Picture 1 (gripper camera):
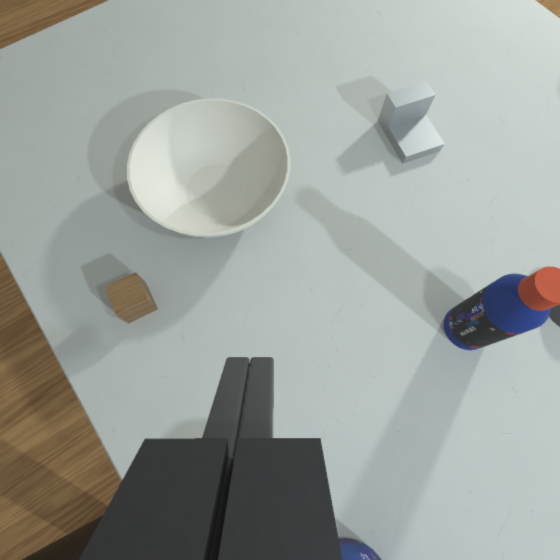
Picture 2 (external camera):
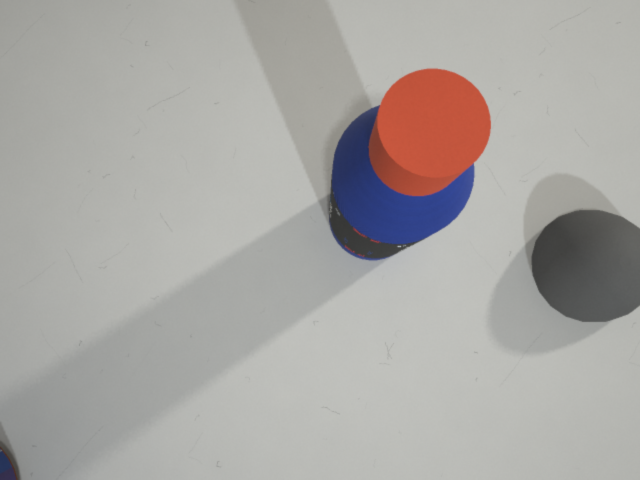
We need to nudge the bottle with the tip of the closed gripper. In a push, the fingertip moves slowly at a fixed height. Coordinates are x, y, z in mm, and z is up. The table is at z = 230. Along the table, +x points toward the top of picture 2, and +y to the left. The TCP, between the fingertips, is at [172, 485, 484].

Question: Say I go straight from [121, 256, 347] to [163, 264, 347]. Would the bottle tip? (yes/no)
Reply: yes
